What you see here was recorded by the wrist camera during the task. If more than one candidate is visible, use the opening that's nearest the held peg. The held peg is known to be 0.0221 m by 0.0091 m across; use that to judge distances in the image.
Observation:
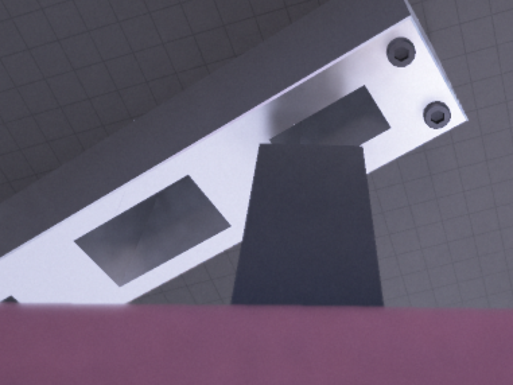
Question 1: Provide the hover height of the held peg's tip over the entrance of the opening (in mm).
7.7

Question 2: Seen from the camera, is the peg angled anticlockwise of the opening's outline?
No

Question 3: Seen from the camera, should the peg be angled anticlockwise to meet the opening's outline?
Yes

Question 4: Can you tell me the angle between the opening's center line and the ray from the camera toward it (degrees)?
25

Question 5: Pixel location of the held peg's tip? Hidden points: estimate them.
(311, 161)

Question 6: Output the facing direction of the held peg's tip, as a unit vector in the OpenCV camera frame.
[-0.04, -0.50, 0.86]

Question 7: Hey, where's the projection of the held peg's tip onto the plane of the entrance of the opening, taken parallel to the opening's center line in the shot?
(311, 145)

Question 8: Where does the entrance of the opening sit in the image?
(330, 133)

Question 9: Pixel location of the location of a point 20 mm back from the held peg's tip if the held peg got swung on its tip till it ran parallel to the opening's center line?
(309, 209)

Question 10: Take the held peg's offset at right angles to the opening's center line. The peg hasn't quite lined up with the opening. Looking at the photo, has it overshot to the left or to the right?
It has overshot to the left.

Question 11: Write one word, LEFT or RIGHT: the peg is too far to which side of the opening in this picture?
LEFT

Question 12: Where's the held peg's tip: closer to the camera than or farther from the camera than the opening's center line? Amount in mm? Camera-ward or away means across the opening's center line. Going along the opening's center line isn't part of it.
3.0 mm farther

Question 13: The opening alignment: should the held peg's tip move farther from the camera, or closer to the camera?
Closer

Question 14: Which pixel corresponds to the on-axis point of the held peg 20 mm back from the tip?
(309, 209)

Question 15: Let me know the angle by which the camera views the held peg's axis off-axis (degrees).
28
